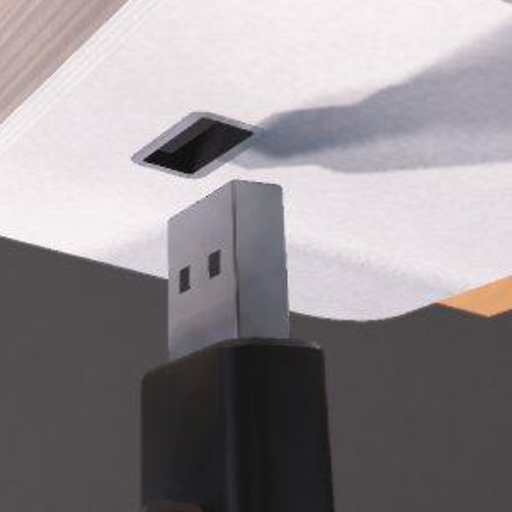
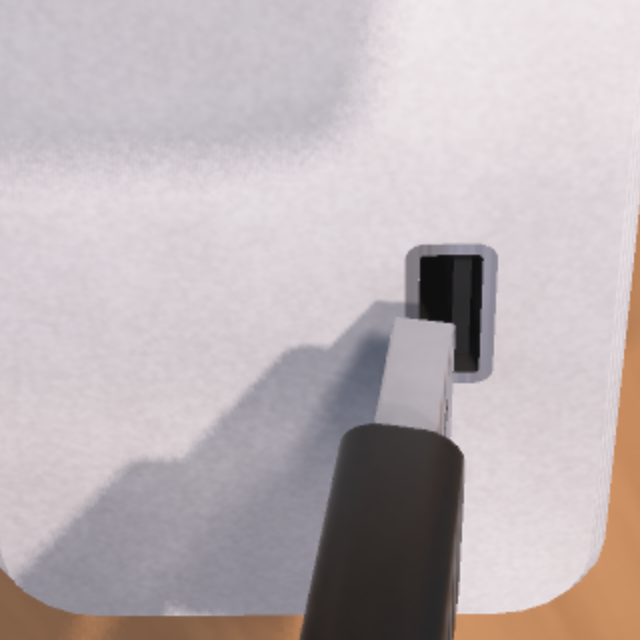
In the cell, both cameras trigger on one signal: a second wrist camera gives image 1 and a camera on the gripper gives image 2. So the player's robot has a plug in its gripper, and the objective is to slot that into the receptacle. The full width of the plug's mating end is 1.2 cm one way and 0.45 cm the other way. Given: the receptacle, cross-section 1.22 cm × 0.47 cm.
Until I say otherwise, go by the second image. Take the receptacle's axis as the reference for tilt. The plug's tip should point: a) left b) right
a
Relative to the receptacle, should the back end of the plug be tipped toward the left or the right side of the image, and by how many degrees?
Toward the right side, 9 degrees
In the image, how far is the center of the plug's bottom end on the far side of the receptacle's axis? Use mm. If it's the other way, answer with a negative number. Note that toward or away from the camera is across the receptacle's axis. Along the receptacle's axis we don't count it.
1.5
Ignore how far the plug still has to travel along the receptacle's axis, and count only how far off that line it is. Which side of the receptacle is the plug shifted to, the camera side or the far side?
The far side, 1.5 mm.
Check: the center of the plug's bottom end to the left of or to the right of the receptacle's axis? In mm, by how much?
Left, 2.3 mm
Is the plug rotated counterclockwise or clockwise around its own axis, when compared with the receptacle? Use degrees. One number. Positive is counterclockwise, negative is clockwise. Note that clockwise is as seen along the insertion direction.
-1
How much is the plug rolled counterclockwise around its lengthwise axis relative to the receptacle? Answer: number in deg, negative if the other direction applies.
-1
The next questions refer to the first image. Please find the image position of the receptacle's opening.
(196, 146)
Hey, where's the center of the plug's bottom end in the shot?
(223, 201)
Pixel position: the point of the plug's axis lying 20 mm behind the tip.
(231, 475)
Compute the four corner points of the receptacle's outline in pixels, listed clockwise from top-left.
(141, 160), (203, 115), (256, 132), (191, 174)
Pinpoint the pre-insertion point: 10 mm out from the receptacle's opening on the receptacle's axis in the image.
(180, 267)
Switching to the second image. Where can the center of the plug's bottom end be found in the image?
(423, 376)
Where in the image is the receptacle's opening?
(450, 315)
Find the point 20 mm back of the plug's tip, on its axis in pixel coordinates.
(384, 620)
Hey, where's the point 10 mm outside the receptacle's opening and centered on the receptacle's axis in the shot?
(457, 420)
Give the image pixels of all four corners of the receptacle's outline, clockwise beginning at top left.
(419, 254), (483, 254), (478, 372), (418, 372)
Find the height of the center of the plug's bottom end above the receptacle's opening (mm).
4.5 mm
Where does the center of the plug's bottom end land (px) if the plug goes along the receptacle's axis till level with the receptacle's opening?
(420, 330)
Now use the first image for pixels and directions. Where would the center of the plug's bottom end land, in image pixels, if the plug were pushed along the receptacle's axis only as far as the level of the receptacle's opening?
(229, 148)
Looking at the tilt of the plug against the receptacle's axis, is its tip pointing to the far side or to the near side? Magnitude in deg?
Near side, 3 degrees
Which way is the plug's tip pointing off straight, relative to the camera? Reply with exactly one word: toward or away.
toward
